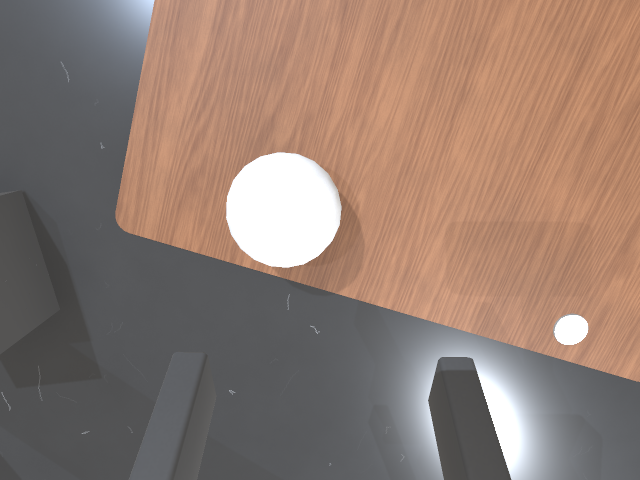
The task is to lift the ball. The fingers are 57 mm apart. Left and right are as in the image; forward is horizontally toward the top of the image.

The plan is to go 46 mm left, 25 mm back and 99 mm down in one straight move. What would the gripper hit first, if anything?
Nothing
